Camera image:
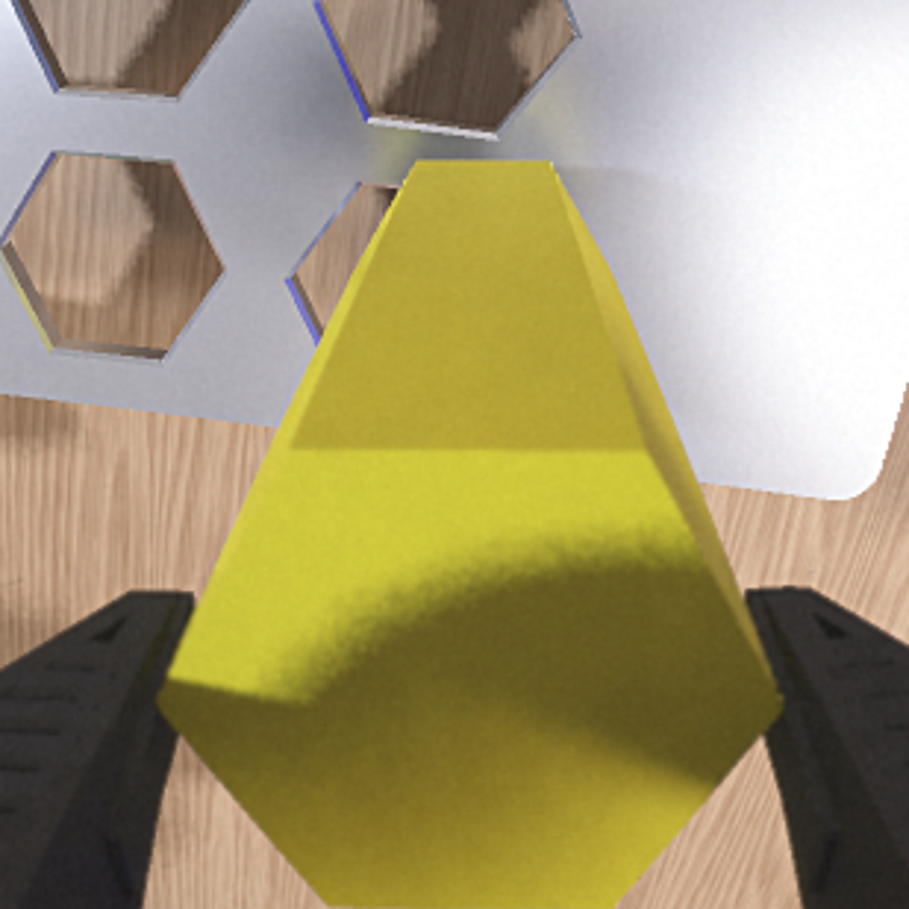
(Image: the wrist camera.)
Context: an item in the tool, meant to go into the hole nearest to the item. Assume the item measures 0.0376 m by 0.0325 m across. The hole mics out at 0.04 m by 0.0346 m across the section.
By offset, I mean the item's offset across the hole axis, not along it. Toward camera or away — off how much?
11.4 mm toward the camera.
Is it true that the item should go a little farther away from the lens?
Yes
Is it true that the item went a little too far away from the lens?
No
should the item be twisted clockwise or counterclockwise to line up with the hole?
clockwise
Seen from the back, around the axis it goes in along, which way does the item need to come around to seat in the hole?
Clockwise
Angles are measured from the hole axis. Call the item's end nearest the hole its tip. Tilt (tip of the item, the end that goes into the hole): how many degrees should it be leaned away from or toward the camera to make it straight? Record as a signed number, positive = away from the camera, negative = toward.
-3°
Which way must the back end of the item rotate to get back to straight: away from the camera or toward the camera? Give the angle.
Away from the camera, 3°
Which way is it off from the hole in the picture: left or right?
Right
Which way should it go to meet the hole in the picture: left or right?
Left
